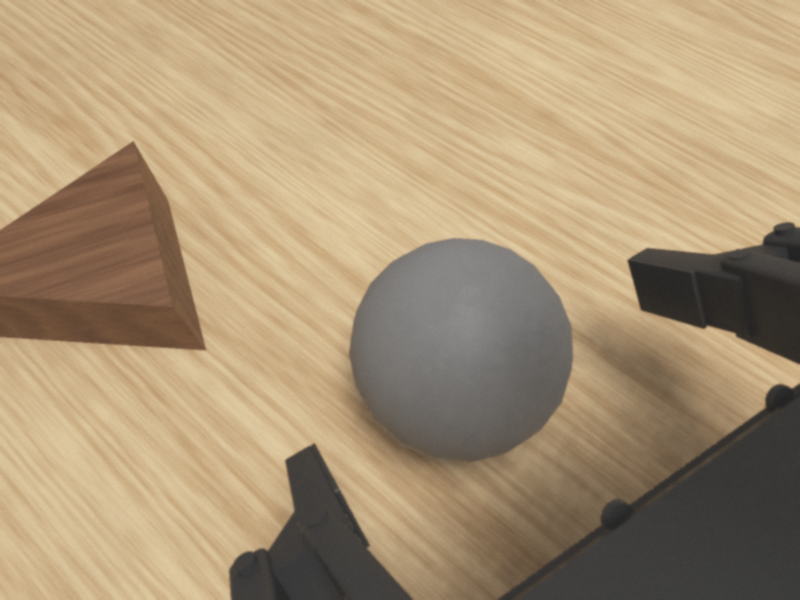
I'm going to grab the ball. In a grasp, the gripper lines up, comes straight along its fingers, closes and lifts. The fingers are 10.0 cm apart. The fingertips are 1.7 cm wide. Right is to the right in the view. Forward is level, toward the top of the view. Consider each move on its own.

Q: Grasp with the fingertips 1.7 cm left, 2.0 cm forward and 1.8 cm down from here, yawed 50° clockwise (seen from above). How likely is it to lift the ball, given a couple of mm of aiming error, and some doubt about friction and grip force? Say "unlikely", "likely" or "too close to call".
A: likely

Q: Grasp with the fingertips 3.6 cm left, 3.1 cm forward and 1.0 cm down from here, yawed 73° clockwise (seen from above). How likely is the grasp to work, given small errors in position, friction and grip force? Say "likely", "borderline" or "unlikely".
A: unlikely

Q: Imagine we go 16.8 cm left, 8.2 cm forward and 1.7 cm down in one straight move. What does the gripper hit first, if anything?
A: The ball

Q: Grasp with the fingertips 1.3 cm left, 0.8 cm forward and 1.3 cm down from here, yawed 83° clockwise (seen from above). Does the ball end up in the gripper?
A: Yes

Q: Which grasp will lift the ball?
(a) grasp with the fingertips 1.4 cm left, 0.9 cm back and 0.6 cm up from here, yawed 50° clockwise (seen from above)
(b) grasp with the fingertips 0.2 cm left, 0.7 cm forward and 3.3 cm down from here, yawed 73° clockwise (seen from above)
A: (b)

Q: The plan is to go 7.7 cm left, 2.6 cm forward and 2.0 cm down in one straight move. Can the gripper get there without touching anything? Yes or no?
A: No
